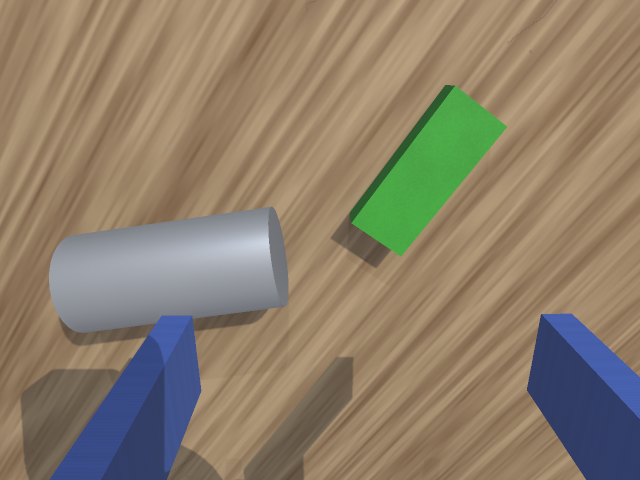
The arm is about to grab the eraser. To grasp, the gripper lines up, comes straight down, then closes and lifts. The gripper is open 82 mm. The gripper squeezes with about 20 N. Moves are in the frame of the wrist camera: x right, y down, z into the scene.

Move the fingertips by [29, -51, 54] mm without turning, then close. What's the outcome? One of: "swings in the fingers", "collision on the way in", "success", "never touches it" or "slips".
success

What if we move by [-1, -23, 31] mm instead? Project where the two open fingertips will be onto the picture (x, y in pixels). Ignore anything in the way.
[222, 255] and [480, 253]

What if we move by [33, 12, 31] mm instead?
[328, 362] and [586, 361]
